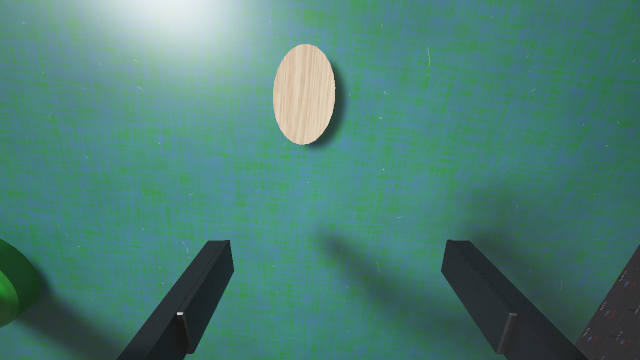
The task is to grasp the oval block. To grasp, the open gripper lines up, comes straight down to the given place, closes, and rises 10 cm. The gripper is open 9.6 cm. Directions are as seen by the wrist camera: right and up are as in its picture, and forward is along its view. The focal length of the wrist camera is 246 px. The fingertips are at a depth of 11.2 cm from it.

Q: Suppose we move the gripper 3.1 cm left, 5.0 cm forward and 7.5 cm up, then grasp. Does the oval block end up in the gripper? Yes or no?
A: Yes

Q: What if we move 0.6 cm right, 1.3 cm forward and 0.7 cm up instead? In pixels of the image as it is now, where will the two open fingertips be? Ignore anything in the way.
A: (253, 233) and (442, 232)

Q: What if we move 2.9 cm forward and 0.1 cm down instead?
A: (250, 241) and (417, 241)

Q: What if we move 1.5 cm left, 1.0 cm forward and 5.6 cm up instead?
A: (209, 136) and (402, 135)
